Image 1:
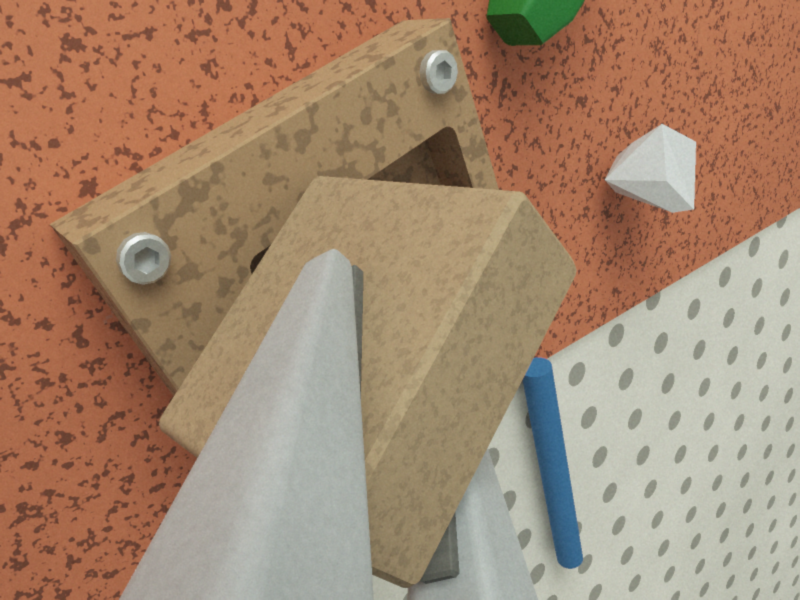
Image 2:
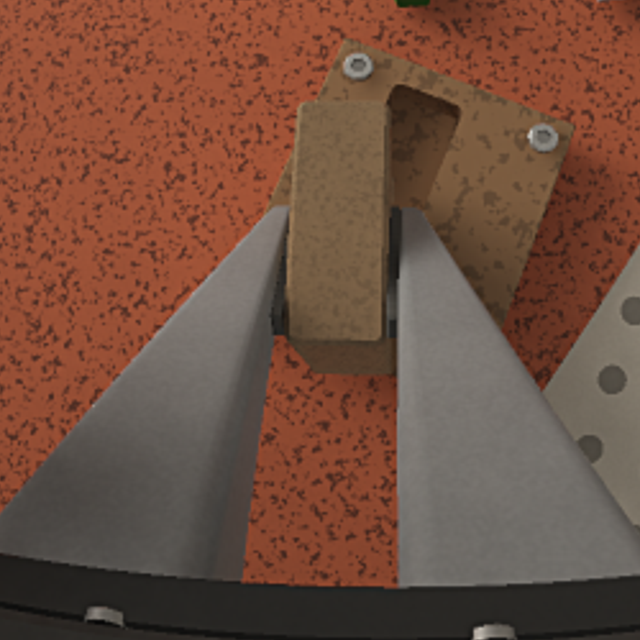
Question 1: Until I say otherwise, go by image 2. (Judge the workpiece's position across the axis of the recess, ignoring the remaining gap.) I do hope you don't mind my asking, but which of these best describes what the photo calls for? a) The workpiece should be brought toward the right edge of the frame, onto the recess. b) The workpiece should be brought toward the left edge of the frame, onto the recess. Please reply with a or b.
a

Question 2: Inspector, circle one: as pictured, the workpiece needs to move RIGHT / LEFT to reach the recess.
Right

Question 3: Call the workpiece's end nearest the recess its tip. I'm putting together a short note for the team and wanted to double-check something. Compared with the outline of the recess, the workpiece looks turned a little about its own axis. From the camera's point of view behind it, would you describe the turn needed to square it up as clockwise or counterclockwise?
Clockwise

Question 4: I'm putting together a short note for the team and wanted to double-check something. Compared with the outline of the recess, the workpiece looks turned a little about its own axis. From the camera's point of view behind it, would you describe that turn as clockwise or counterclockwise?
Counterclockwise

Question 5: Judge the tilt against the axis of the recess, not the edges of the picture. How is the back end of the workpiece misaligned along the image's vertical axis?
Tilted up

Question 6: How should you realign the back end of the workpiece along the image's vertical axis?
Tilt it down

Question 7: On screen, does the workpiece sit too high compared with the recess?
No
